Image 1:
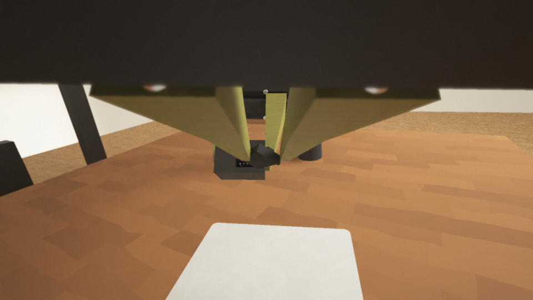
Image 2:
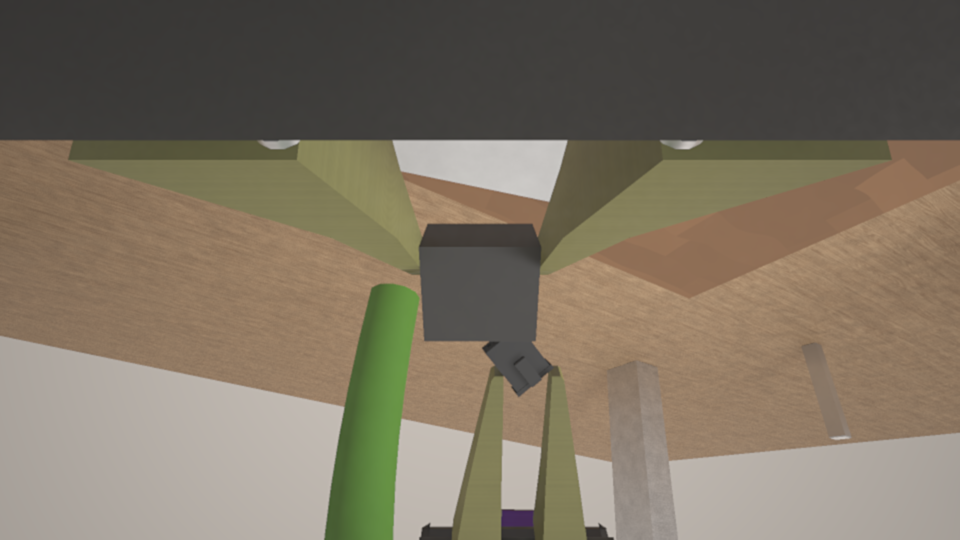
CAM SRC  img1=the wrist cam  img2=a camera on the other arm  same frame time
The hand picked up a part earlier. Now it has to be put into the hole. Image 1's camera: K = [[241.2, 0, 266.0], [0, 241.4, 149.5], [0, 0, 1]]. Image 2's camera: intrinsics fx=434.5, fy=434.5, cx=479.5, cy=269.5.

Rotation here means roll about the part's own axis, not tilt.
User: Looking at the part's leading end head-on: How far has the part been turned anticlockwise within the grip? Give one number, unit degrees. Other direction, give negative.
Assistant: 20
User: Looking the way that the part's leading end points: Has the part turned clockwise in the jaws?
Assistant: yes
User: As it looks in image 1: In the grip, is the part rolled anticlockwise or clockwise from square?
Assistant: clockwise
